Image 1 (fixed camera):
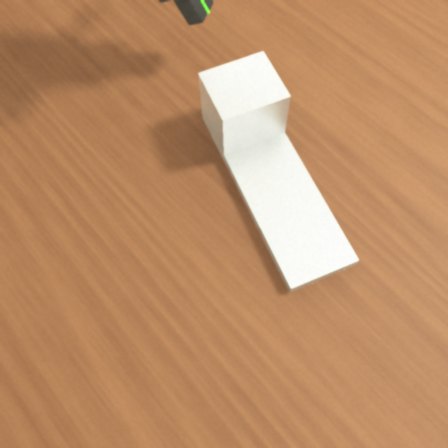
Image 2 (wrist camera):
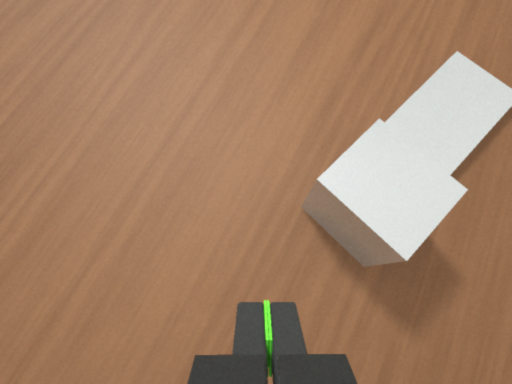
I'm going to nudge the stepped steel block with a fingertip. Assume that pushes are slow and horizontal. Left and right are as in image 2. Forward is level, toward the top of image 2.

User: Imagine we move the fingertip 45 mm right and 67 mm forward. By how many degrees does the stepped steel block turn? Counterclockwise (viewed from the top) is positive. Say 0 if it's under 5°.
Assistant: -10

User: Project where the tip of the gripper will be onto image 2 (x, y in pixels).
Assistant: (358, 164)

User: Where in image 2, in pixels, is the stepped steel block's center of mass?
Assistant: (393, 173)
